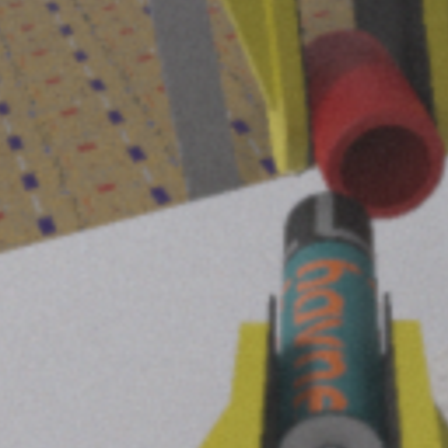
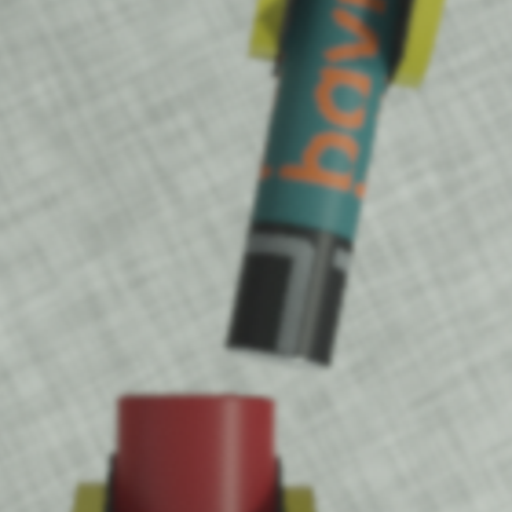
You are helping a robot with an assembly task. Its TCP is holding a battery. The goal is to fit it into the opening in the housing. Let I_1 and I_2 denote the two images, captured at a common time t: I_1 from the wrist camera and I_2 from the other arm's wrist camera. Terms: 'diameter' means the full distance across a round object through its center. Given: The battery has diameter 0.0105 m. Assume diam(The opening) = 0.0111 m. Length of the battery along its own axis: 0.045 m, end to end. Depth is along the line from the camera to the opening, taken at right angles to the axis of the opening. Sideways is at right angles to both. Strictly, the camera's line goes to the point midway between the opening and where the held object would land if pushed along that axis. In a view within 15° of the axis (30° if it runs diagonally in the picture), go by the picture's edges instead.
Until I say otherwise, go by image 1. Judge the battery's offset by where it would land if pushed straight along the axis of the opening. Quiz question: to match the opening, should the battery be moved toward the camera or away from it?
Toward it
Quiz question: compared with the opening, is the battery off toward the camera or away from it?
Away from it
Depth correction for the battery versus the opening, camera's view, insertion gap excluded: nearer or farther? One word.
nearer
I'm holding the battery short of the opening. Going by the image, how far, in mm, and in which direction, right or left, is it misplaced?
9.1 mm, left
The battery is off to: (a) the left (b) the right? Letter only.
a
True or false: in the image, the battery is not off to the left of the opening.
False
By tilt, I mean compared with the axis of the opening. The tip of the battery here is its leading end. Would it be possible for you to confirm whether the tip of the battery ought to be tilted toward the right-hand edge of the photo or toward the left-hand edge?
It ought to be tilted toward the left-hand edge.
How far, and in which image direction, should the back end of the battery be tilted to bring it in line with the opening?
10° to the right
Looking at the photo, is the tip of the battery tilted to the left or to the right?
To the right.
